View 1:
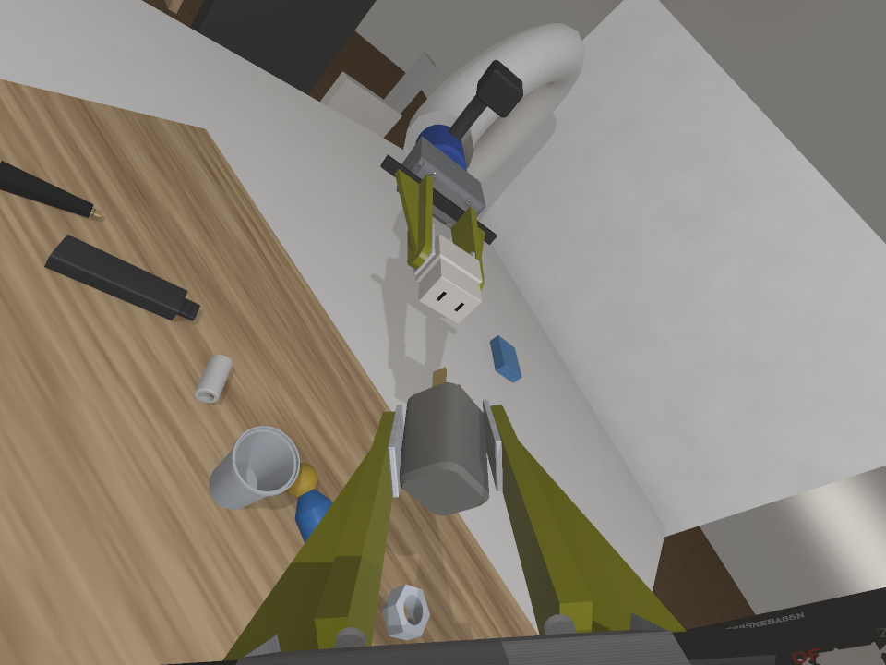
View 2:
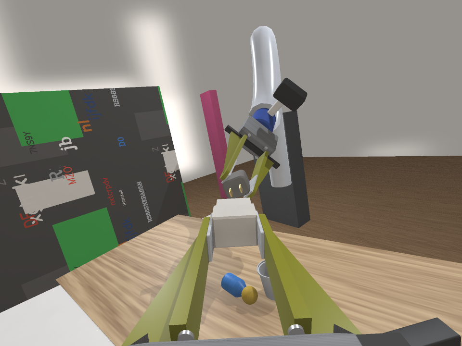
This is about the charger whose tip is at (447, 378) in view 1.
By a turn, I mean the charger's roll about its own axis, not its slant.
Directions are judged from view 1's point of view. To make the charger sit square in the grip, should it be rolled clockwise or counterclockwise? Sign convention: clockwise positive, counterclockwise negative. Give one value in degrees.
30
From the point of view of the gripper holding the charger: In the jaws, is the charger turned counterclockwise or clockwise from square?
Counterclockwise
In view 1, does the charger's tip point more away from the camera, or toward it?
Away
